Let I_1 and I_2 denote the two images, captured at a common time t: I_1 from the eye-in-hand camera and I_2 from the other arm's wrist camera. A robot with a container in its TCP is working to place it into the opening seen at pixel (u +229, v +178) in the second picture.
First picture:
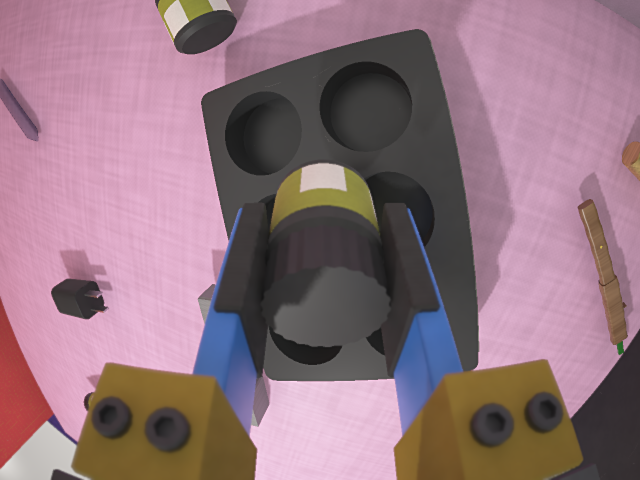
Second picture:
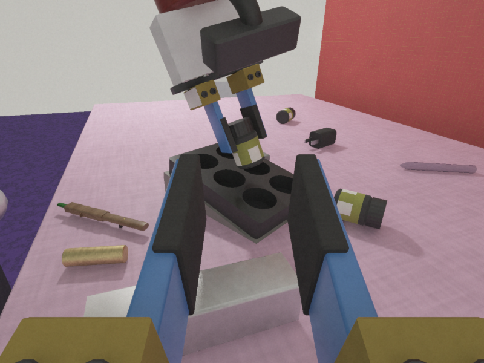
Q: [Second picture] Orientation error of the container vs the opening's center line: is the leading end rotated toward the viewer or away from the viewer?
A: Toward

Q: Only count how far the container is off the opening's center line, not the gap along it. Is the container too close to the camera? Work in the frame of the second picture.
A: No.

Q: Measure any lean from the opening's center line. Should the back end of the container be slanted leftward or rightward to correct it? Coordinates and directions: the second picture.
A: It should be slanted rightward.

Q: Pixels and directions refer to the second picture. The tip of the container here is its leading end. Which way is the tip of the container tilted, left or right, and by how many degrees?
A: Right, 29 degrees
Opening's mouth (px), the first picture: x=388, y=218
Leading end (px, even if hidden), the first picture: x=323, y=198
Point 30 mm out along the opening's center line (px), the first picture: x=378, y=235
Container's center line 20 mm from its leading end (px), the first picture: x=324, y=240
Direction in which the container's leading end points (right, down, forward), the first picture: [0.00, -0.62, 0.78]
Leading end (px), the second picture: x=251, y=164
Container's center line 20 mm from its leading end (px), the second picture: x=244, y=144
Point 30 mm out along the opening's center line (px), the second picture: x=233, y=151
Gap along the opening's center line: 16.7 mm
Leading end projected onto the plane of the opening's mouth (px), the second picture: x=249, y=178
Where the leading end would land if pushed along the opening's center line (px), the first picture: x=336, y=194

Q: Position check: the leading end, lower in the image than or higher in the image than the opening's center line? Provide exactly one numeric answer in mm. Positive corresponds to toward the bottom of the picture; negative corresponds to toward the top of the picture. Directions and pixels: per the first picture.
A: -7.9

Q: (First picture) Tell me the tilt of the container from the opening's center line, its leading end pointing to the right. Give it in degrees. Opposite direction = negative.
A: -15

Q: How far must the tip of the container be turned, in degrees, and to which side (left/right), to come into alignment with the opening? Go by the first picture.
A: 15 degrees, right
